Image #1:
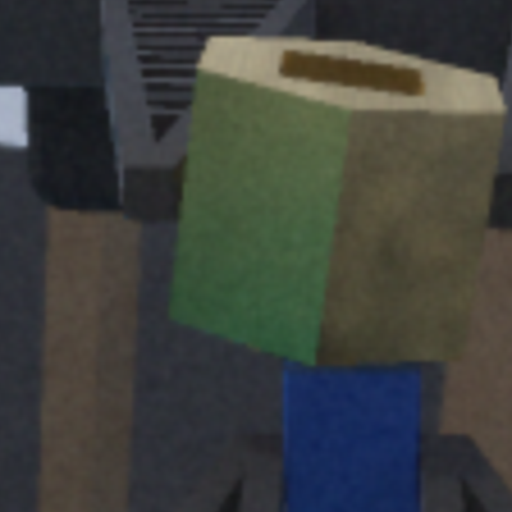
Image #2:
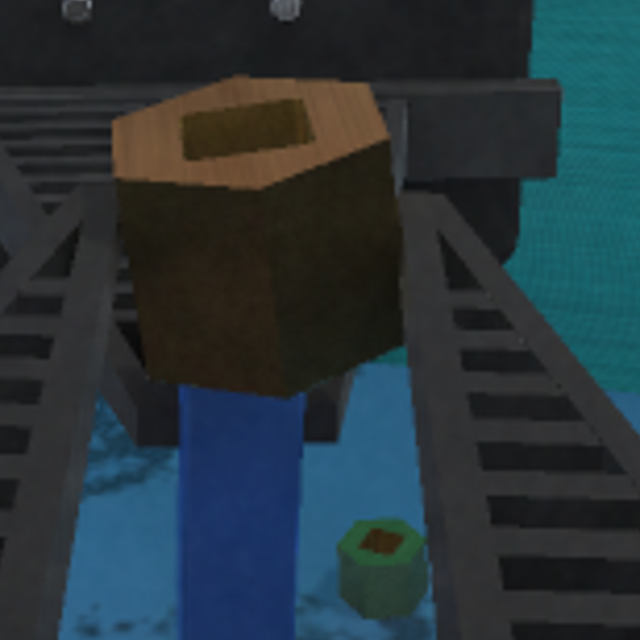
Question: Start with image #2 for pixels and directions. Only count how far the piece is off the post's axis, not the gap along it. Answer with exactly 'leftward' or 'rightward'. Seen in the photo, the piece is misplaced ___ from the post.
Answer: rightward

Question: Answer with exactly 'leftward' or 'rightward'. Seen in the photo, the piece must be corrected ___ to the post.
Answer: leftward

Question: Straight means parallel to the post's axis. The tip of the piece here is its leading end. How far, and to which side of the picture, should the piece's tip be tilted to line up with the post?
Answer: 8° to the left
